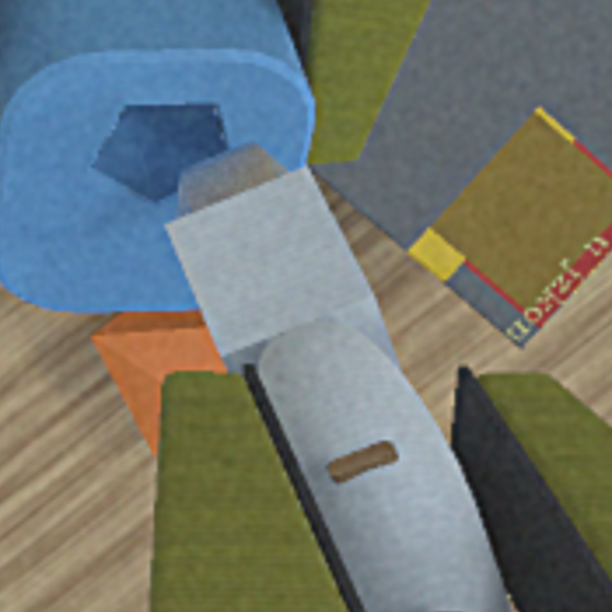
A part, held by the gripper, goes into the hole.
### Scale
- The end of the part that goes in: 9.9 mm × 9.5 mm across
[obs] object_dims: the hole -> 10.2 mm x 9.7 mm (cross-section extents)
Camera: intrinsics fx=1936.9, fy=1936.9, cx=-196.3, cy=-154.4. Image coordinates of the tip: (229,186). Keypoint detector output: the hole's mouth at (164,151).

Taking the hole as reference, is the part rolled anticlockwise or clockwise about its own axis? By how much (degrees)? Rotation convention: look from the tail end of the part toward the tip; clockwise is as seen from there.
Anticlockwise, 24°
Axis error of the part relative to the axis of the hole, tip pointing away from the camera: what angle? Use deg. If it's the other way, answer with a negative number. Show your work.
If it were straight, the part would be seen about 46° from end-on
It's seen about 52° from end-on
Its tail end leans 52 - 46 = 6° further from the camera, so its tip points nearer to the camera
Answer: -6
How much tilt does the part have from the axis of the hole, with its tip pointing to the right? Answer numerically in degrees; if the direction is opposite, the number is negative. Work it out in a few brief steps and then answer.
Tip at (229,186)
30 mm back along its center line: (405,565)
If it were straight, that would be at (340,556)
The difference has a component of 61.3 px to the right
At about 17.61 px/mm, that's 61.3 / 17.61 = 3.5 mm
Its tail end leans asin(3.5 / 30) = 7° that way, so its tip points to the left
Answer: -7
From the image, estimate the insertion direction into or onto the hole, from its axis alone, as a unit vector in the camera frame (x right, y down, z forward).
[-0.03, -0.56, 0.82]
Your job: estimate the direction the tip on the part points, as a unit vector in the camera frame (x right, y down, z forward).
[-0.17, -0.59, 0.79]
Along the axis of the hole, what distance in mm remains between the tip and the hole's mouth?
4.3 mm
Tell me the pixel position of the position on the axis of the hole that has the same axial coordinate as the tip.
(175,194)
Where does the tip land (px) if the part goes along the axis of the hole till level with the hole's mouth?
(216,144)
